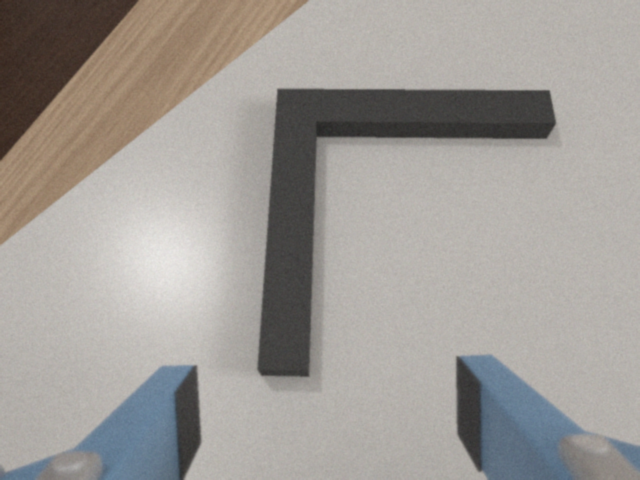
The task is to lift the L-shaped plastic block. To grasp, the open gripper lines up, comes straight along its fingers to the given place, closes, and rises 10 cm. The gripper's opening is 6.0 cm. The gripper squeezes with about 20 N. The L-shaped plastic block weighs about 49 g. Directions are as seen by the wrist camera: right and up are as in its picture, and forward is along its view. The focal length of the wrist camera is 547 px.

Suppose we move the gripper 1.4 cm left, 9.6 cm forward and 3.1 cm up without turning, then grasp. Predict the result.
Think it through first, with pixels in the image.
Open fingertips: (216, 258) and (363, 253)
Their height above the table: 0.9 cm
Way in: clear.
The fingers overlap it by 0.9 cm from their tips.
Width at the pads: 1.9 cm
Once gripped, the pads press on it head-on.
Weight: about 49 g
Center of mass: (358, 169)
The pads can hold that.
Answer: It's held firmly, and lifts cleanly.

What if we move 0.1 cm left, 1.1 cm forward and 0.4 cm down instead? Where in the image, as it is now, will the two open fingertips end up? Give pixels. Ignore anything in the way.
(205, 406) and (441, 398)

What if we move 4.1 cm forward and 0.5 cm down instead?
(228, 379) and (423, 373)

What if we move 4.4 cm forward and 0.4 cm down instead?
(230, 373) and (421, 367)

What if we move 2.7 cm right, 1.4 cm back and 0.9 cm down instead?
(314, 467) and (603, 457)

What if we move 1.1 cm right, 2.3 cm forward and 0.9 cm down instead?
(259, 412) and (477, 404)

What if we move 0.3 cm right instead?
(212, 403) and (469, 395)

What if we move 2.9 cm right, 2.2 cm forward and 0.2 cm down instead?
(321, 387) and (540, 379)
